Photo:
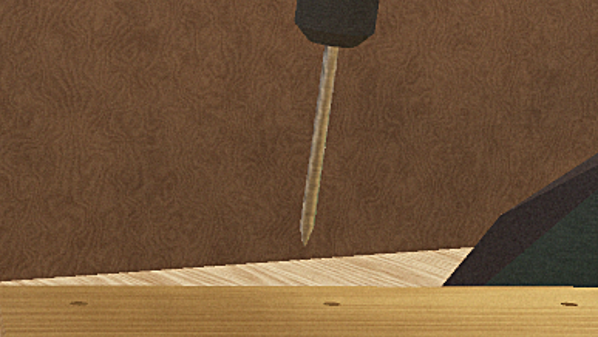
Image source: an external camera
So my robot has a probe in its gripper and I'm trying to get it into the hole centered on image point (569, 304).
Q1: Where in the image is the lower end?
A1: (304, 246)
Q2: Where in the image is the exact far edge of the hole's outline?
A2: (568, 302)
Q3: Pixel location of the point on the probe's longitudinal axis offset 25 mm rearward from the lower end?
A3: (329, 60)
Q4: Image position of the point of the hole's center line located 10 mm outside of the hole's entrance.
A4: (575, 231)
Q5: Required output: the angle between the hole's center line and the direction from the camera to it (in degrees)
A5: 78 degrees
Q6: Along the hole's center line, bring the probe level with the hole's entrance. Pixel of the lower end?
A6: (302, 292)
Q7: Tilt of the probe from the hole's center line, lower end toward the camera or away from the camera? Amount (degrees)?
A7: away, 5 degrees
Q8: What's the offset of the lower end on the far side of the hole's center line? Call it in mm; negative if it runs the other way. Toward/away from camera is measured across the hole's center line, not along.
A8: -3.5
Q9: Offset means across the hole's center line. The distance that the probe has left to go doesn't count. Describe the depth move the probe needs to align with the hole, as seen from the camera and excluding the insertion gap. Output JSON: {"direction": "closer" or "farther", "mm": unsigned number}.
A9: {"direction": "farther", "mm": 3.5}
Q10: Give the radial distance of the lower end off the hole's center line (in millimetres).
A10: 35.9 mm
